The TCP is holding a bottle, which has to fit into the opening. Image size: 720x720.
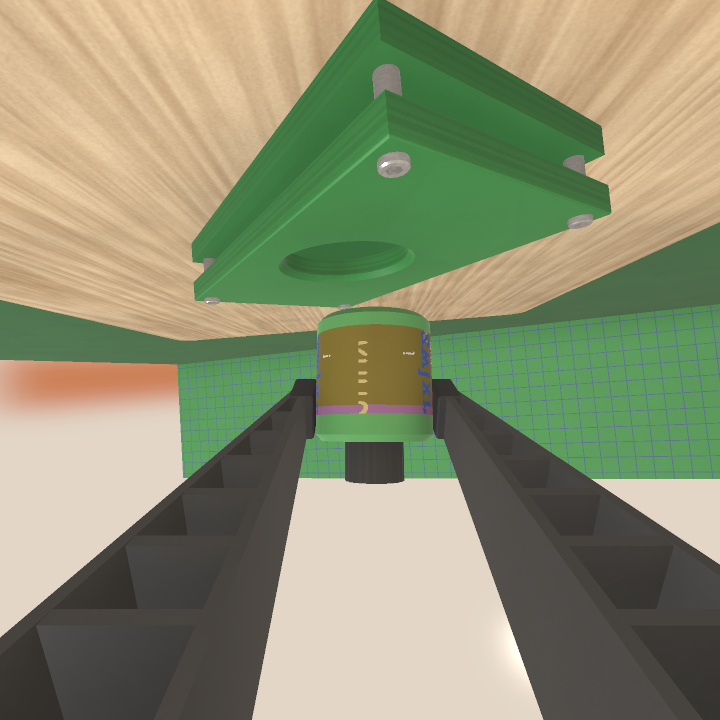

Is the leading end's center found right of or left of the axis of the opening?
right
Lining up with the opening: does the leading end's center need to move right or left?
left
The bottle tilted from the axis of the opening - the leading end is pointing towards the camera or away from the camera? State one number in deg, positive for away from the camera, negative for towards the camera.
6
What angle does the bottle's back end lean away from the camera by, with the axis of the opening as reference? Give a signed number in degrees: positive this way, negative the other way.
-6
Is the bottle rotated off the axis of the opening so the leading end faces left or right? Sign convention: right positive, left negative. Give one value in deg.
4
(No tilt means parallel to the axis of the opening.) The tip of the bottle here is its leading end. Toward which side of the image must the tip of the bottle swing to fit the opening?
Left
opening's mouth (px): (347, 264)
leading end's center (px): (373, 320)
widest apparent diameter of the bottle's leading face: 99 px
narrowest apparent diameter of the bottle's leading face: 26 px
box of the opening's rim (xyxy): [284, 243, 408, 280]
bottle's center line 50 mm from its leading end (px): (374, 478)
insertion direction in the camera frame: [-0.08, -1.00, 0.06]
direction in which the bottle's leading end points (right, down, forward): [0.00, -0.99, 0.16]
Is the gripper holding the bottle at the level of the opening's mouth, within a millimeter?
no
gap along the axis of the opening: 1.90 cm
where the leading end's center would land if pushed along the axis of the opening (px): (368, 263)
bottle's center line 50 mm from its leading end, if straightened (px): (385, 475)
